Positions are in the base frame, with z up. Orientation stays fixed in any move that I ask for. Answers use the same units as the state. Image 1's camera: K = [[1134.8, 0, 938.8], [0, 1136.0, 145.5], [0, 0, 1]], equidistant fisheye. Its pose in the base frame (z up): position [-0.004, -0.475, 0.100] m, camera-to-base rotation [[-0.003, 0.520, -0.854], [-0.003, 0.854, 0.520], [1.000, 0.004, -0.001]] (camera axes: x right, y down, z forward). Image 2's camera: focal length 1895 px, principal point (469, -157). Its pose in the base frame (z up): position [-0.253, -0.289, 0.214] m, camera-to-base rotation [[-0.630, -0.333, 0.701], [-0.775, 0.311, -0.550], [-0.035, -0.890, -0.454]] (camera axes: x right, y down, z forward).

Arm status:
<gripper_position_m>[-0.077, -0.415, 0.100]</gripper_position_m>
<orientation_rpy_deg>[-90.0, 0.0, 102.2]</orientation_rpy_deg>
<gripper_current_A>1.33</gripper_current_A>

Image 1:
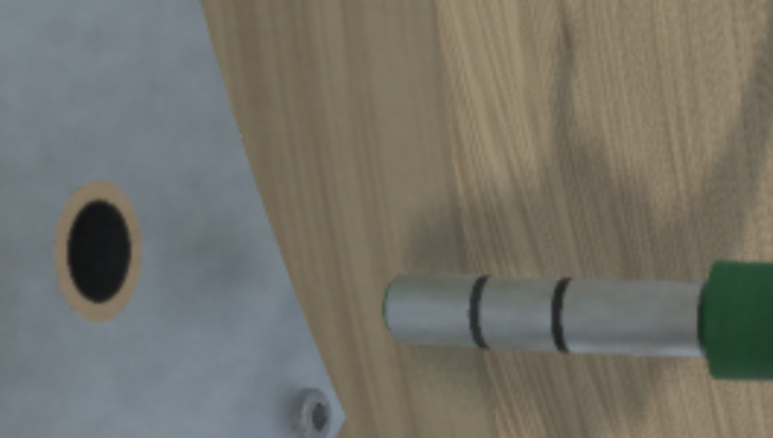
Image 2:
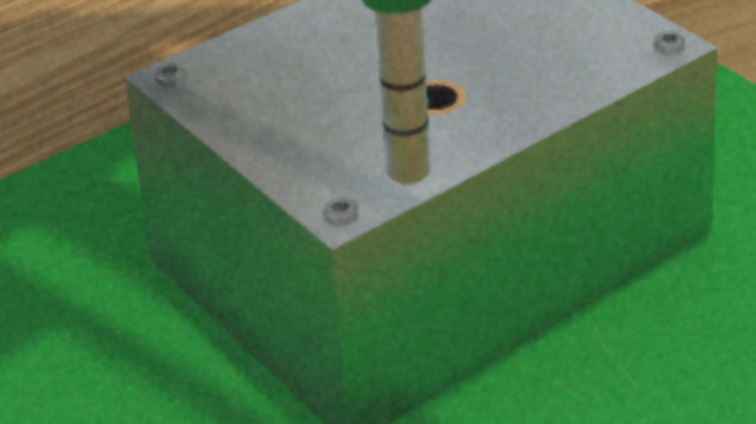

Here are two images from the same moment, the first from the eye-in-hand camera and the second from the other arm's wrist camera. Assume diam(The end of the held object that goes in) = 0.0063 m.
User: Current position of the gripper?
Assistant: [-0.077, -0.415, 0.100]
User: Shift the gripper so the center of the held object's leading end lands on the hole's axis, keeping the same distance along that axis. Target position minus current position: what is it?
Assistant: [0.022, -0.022, 0.000]
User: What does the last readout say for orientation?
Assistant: [-90.0, 0.0, 102.2]
